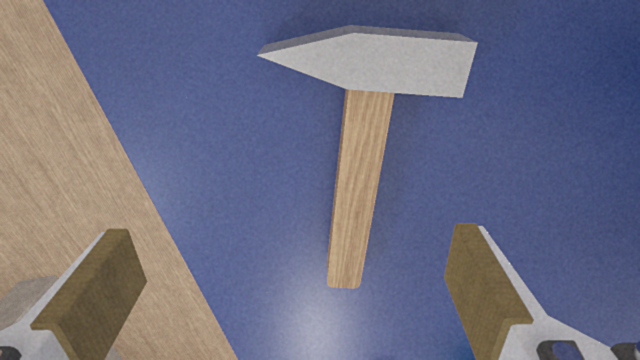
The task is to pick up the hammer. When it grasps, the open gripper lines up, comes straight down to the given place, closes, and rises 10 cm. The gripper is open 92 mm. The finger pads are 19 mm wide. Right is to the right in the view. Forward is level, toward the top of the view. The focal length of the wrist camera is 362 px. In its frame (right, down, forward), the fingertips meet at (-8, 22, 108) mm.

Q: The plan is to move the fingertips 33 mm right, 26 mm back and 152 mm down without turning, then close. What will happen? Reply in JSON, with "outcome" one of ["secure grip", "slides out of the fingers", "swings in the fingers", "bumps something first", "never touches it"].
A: {"outcome": "swings in the fingers"}

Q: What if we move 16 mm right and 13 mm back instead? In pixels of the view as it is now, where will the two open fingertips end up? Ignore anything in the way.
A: (199, 287) and (491, 283)
